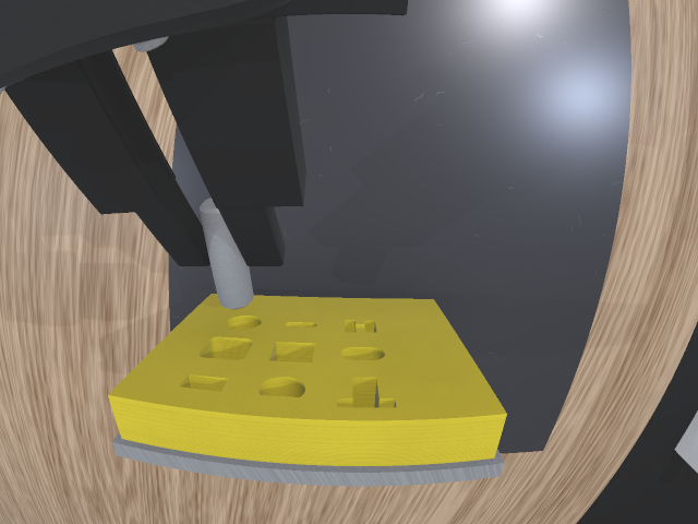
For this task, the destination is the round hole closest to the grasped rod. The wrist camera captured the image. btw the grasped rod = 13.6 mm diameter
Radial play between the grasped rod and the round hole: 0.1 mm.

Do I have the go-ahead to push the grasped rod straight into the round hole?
Not yet. Tilt the grasped rod's back end 7 degrees right and 17 degrees away from the camera, pivoting on its tip. Move the grasped rod 2 mm right and 5 mm towards the camera. Then push it straight in.
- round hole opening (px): [243, 322]
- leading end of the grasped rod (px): [236, 300]
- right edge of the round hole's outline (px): [261, 320]
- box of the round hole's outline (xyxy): [225, 315, 261, 329]
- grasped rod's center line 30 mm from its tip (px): [223, 230]
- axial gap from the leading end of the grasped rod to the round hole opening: 7 mm
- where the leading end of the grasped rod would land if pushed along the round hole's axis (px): [238, 317]
